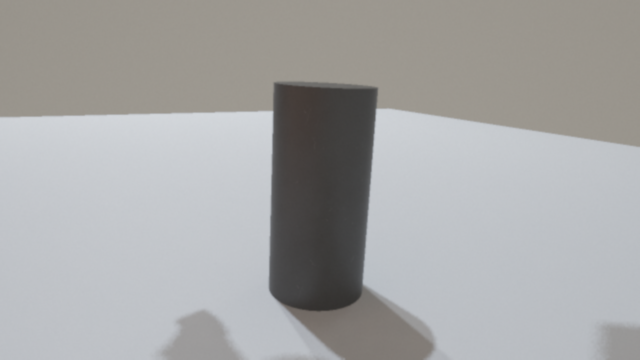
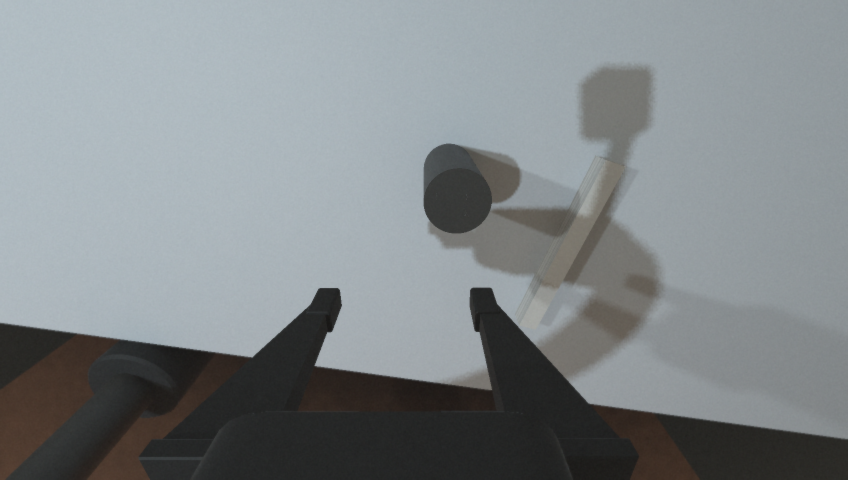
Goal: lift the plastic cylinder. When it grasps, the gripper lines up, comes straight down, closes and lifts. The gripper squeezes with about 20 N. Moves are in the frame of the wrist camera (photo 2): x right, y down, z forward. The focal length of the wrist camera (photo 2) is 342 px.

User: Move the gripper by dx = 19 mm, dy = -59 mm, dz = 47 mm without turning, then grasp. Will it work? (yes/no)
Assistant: yes

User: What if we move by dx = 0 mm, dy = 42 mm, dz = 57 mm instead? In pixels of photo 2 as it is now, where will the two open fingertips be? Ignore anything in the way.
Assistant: (361, 346) and (458, 345)

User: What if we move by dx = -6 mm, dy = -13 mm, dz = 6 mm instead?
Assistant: (332, 270) and (456, 269)
